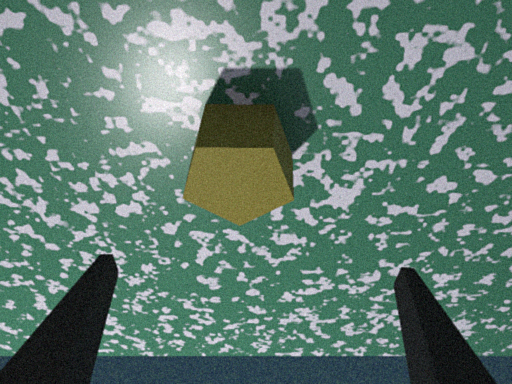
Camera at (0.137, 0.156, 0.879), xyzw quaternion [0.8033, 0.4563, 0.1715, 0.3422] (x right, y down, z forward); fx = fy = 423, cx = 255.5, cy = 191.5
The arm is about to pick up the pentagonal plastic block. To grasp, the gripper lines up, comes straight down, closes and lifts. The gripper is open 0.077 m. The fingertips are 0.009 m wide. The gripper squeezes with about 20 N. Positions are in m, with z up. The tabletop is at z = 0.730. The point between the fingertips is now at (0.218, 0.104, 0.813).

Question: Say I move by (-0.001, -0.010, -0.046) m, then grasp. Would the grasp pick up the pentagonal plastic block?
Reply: No.

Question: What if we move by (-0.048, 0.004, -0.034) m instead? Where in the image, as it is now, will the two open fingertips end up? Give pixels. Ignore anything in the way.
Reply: (30, 53) and (327, 65)

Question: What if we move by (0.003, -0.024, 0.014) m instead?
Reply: (46, 335) and (324, 348)

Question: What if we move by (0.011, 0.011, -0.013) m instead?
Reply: (178, 234) and (435, 246)

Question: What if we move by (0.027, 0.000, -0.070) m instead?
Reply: (206, 160) and (385, 168)
